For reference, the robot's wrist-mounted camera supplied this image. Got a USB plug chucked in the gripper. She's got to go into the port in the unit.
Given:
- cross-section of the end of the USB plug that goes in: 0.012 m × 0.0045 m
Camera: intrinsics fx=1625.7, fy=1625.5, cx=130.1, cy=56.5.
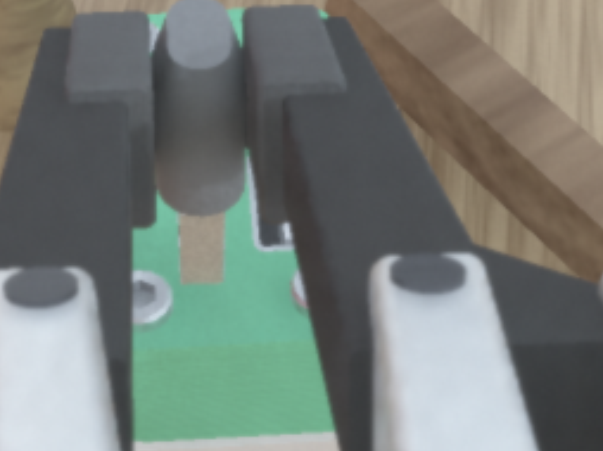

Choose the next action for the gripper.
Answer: Swing the USB plug's tail end 2° left, pivoting on its tip. Shift the USB plug 8.7 mm right and 9.9 mm away from the camera. Then slide it straight in.
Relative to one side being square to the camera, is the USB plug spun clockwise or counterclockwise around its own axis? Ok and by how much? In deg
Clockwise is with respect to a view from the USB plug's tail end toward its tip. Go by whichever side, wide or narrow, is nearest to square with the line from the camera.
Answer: counterclockwise, 2°
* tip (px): (199, 237)
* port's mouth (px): (279, 199)
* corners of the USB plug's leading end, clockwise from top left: (176, 193), (218, 192), (224, 284), (180, 285)
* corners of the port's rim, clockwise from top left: (251, 157), (297, 154), (308, 244), (260, 247)
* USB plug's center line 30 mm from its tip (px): (198, 37)
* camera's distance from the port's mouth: 18.2 cm
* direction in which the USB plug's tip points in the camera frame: [0.03, 0.69, 0.72]
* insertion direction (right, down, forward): [0.08, 0.69, 0.72]
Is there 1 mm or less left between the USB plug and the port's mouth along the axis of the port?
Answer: no
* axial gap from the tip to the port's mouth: 6.6 mm
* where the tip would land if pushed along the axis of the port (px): (202, 275)
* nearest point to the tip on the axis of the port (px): (278, 161)
